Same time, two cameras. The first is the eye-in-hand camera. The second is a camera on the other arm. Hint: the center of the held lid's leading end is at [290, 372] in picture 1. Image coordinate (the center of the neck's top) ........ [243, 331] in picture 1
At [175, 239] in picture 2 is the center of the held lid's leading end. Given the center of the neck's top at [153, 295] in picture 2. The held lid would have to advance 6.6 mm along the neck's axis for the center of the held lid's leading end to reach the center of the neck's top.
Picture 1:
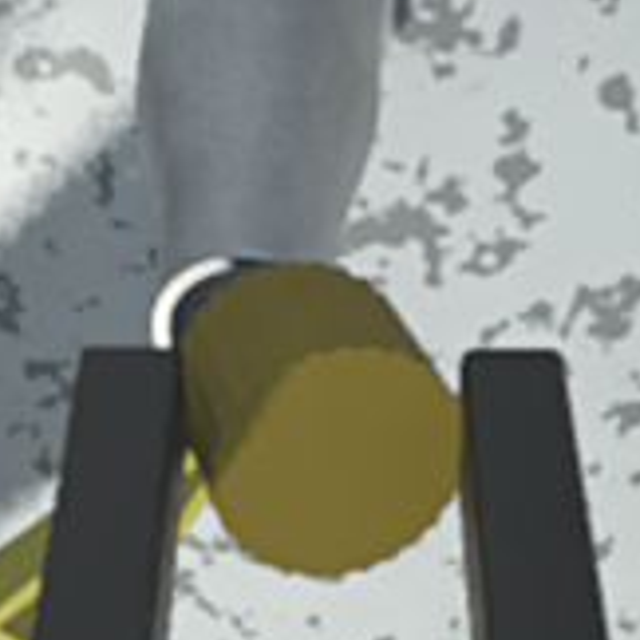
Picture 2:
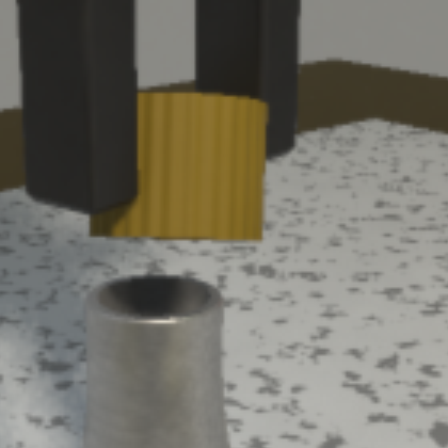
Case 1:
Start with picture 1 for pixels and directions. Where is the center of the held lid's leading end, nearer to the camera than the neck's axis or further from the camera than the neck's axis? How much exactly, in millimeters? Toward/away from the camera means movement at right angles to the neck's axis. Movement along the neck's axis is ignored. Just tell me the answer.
0.5 mm nearer
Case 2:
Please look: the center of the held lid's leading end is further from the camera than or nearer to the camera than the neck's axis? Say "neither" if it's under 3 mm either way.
neither
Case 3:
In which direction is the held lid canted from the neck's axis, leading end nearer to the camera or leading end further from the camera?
Further
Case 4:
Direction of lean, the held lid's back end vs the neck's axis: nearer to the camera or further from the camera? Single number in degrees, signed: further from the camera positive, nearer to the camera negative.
-11
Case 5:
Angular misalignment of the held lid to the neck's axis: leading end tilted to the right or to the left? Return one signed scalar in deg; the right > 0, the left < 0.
-14
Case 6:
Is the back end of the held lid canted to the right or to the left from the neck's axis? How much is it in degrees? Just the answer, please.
14 degrees right
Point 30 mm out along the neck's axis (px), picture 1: [230, 550]
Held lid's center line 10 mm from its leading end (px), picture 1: [318, 424]
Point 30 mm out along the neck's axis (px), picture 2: [151, 64]
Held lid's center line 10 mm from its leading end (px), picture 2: [177, 162]
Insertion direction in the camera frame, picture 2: [0.03, 0.94, 0.33]
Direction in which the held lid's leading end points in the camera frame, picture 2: [-0.03, 1.00, 0.03]
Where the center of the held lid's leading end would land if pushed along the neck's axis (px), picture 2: [175, 286]
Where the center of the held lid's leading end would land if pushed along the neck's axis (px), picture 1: [292, 329]
